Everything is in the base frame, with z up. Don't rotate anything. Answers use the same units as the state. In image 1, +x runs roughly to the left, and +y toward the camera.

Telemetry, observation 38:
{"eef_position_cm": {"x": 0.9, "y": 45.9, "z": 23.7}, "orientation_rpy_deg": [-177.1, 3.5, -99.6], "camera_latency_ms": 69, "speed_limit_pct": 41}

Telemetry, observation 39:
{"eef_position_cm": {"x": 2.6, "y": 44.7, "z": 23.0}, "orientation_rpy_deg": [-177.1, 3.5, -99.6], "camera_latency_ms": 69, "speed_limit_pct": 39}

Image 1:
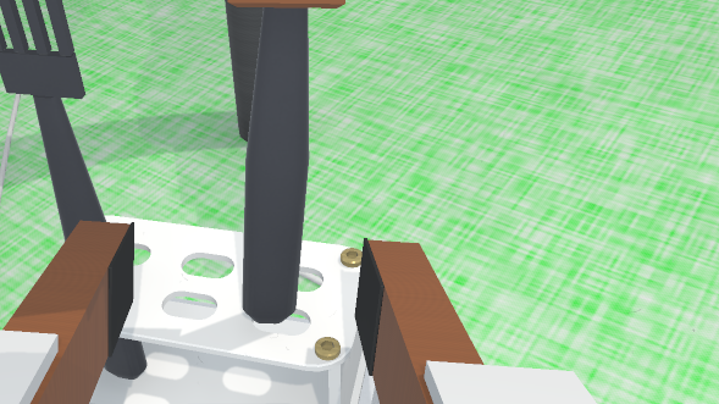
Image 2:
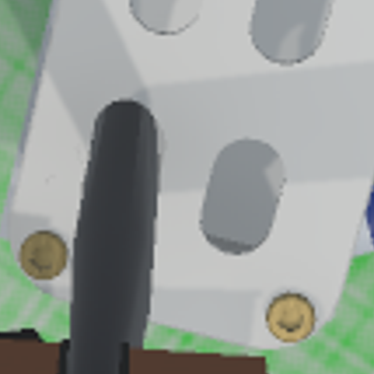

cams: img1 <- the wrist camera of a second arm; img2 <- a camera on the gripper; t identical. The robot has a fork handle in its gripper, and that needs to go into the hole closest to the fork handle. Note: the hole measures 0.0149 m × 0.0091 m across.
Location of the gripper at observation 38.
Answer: {"x": 0.9, "y": 45.9, "z": 23.7}
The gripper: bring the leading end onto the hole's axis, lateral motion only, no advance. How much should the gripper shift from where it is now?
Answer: {"x": -0.3, "y": 0.1, "z": 0.0}
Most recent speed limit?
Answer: 39%
